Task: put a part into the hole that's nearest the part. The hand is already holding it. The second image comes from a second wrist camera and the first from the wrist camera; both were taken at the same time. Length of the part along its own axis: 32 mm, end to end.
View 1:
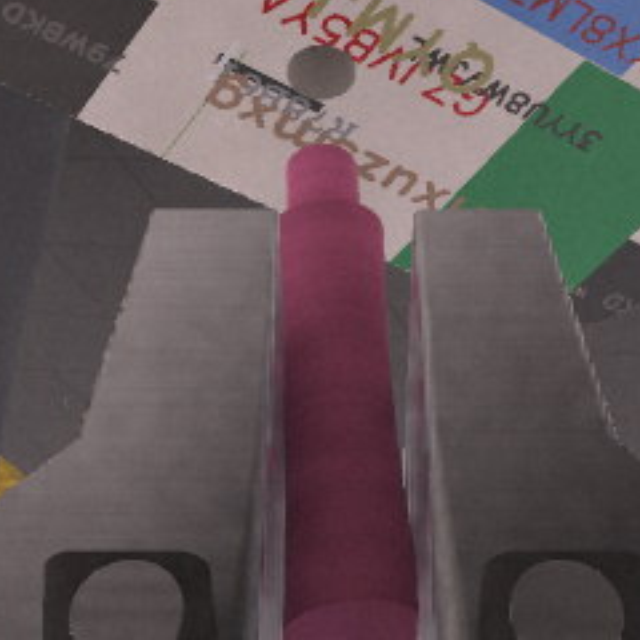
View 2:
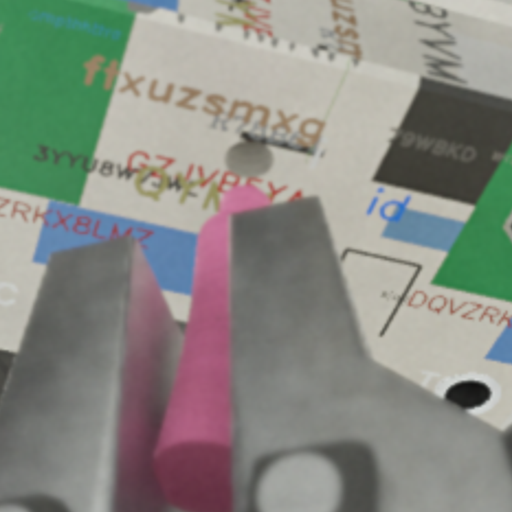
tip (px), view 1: (320, 166)
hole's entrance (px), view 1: (321, 72)
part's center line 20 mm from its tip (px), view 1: (340, 427)
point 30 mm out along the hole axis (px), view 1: (317, 409)
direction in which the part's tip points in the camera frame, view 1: [-0.07, -0.69, 0.72]
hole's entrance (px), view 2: (249, 159)
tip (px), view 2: (245, 204)
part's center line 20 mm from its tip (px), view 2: (223, 354)
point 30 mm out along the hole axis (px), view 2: (253, 402)
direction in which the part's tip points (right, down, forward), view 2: [0.11, -0.48, 0.87]
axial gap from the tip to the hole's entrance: 8.4 mm
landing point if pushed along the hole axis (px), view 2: (245, 148)
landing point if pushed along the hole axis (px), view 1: (321, 88)
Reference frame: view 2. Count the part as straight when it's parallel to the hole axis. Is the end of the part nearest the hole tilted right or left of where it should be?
right
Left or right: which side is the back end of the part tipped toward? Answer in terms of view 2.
Left
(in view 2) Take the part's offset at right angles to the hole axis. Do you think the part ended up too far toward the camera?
Yes
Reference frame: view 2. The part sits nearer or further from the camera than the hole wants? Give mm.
Nearer, 1.4 mm.
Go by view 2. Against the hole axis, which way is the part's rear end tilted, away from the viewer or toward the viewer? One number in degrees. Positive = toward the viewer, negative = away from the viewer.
6
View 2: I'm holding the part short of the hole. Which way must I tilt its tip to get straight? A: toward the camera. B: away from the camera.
A
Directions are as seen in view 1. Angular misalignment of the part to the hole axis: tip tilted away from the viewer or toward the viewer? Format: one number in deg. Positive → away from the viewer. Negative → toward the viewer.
-7
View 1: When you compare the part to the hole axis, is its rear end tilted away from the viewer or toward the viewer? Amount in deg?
away, 7°
